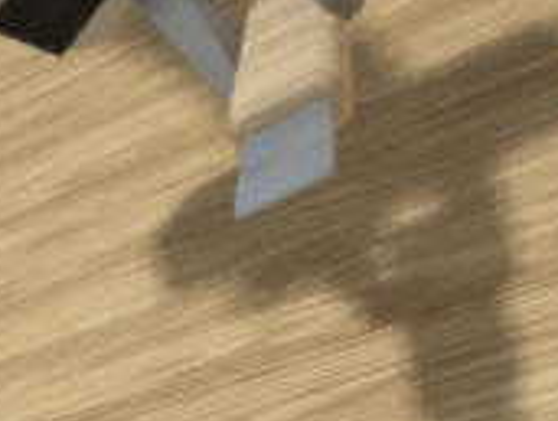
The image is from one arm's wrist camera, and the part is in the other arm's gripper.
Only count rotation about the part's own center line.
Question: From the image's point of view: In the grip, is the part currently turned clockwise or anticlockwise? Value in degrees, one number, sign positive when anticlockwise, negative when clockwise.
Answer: -21
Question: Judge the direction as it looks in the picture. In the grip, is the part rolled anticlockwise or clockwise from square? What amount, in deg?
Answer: clockwise, 21°
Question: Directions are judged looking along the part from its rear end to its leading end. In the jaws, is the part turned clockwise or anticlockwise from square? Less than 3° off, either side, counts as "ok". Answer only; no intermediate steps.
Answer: anticlockwise
